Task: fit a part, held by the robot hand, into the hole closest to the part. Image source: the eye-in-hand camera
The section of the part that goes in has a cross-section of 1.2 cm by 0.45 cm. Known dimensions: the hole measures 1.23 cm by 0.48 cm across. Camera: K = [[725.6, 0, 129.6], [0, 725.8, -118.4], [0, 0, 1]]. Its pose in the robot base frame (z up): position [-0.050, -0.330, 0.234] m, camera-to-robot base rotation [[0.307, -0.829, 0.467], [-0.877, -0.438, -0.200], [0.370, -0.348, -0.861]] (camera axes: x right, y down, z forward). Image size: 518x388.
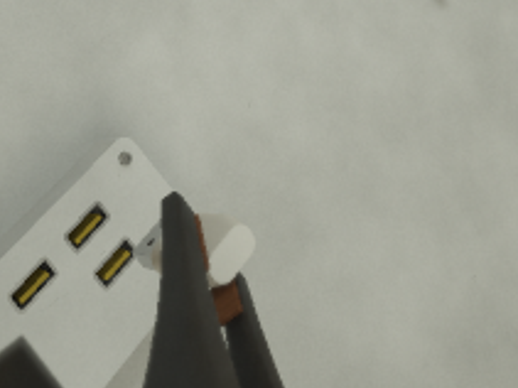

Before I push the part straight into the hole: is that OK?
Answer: Yes. It's lined up and straight, so slide it straight in.
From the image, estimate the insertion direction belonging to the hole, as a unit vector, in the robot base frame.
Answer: [0.00, 0.00, -1.00]
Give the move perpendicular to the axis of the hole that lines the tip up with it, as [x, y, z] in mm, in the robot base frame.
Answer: [-0.1, -0.1, 0.0]
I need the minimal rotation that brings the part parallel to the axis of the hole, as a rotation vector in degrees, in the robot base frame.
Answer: [0, 0, 0]
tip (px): (155, 239)
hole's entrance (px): (87, 226)
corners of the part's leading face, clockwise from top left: (166, 211), (178, 226), (143, 268), (130, 252)
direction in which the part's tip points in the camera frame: [-0.37, 0.35, 0.86]
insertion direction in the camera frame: [-0.37, 0.35, 0.86]
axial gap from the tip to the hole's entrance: 48.1 mm
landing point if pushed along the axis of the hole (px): (87, 226)
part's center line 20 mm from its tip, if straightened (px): (194, 246)
